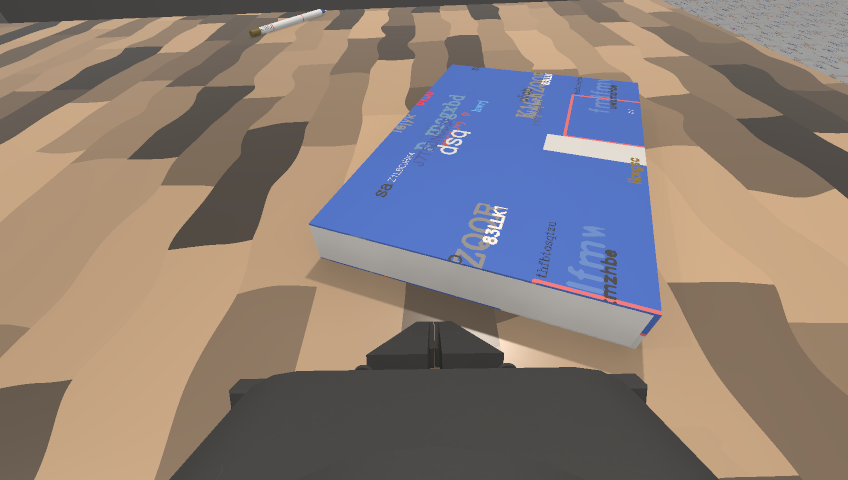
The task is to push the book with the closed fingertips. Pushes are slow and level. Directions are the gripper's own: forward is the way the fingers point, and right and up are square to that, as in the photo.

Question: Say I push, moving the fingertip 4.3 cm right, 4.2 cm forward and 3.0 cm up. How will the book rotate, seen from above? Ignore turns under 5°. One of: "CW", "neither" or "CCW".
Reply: CCW
